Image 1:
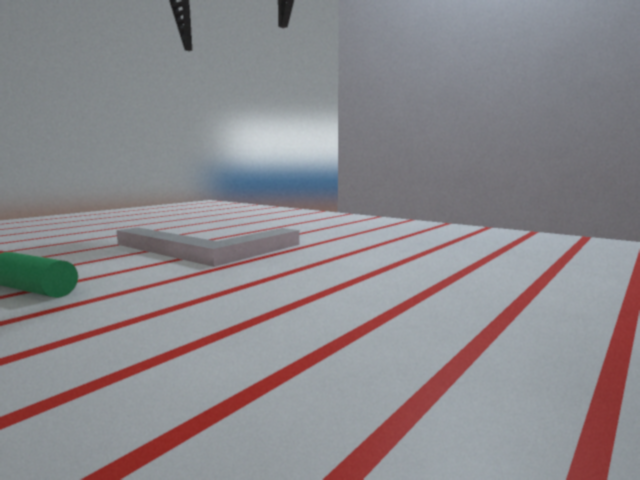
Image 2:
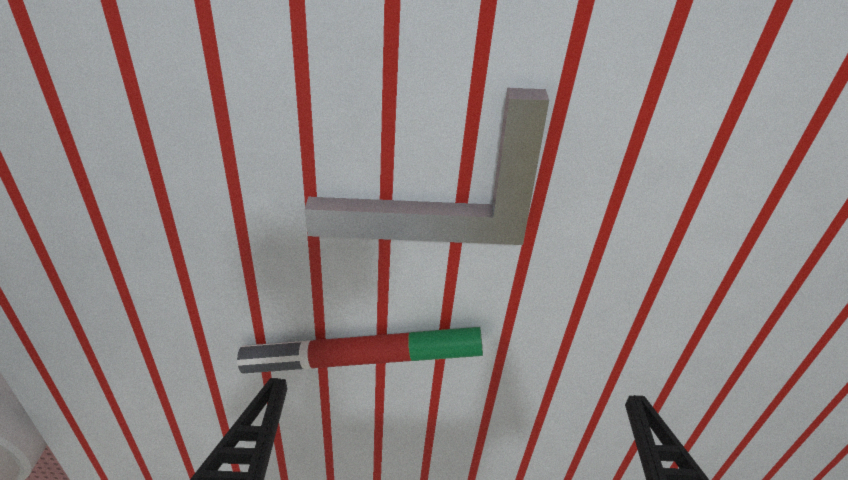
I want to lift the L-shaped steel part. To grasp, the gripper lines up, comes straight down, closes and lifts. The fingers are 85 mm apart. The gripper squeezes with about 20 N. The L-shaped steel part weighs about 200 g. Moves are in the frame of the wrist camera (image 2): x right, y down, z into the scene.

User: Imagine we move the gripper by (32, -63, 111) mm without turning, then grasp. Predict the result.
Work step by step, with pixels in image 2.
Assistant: Open fingertips: (418, 178) and (609, 188)
Their height above the table: 6 mm
Way in: clear.
The fingers overlap it by 4 mm from their tips.
Width at the pads: 15 mm
Once gripped, the pads press on it head-on.
Weight: about 200 g
Center of mass: (450, 199), 30 mm horizontally from the middle of where it's gripped
The pads can hold that.
Answer: It's held firmly, and lifts cleanly.

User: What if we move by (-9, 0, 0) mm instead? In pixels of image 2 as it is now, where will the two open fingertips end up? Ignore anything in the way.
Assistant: (251, 383) and (591, 399)

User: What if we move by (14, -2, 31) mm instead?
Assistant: (357, 351) and (635, 364)
